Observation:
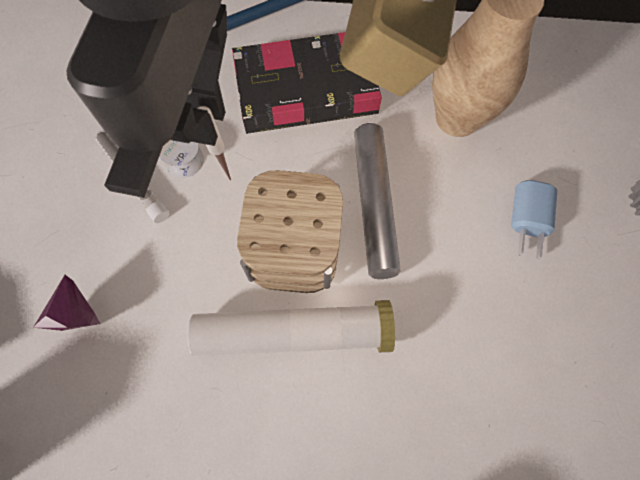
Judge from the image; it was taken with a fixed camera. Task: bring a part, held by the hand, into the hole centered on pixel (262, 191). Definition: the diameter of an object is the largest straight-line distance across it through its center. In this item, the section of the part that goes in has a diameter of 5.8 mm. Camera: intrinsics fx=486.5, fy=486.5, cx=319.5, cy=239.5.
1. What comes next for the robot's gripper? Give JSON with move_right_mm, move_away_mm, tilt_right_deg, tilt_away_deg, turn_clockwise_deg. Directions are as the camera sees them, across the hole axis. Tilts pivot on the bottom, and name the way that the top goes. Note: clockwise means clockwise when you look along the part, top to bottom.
{"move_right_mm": 17.6, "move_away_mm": -12.1, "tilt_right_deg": 1, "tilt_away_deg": 3, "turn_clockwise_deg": 0}
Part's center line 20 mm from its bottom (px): [224, 166]
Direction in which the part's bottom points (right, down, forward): [0.00, 0.29, 0.96]
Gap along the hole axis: 4.2 mm
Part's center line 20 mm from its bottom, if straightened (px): [224, 164]
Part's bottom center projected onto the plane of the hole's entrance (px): [231, 182]
